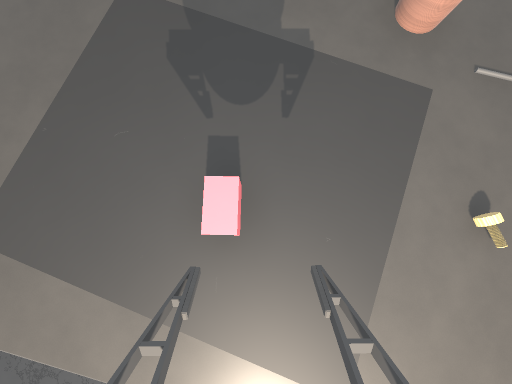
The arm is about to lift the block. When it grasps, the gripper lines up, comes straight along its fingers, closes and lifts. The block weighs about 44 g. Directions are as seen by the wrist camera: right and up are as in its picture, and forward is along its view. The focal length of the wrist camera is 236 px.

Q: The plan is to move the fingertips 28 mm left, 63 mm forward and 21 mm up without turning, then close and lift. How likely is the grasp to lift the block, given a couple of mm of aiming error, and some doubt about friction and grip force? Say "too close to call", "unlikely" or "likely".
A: too close to call
